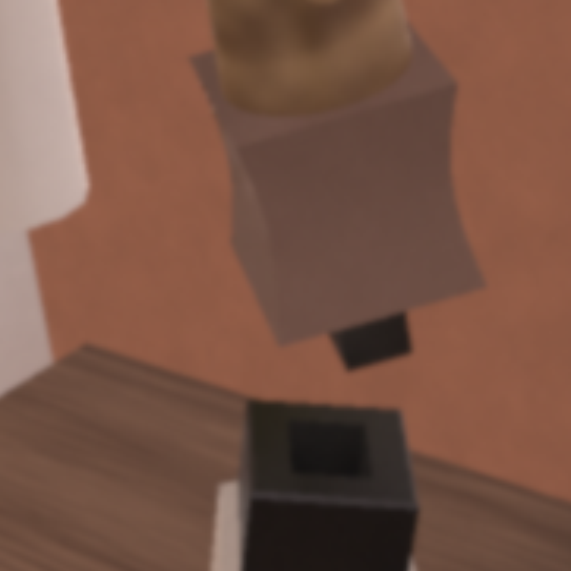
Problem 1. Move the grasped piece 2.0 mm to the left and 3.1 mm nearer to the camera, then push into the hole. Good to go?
No. Swing the grasped piece's tail end 15 deg to the right and 7 deg further from the camera, pivoting on its tip. Turn it 11 deg clockwise, as seen from its tail end. Then make that move, and push it straight in.
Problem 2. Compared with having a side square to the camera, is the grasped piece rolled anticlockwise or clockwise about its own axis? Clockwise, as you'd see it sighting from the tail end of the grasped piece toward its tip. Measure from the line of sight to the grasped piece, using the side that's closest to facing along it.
anticlockwise
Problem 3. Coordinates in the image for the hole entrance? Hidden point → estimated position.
(329, 448)
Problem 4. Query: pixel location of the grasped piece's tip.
(367, 341)
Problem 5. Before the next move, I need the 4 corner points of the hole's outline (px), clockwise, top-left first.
(287, 419), (365, 425), (373, 478), (291, 473)
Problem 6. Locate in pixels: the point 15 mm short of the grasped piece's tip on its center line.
(338, 187)
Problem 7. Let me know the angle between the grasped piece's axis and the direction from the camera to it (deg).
57
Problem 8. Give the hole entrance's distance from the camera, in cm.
16.5 cm
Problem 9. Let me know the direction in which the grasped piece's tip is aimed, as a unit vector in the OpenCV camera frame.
[0.24, 0.81, 0.54]
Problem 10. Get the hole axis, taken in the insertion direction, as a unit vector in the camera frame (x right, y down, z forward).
[-0.04, 0.86, 0.50]
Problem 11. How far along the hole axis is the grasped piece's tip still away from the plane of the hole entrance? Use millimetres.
9.1 mm
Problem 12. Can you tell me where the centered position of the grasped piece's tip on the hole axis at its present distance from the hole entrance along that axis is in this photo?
(341, 355)
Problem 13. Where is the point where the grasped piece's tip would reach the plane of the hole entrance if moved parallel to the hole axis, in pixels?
(354, 433)
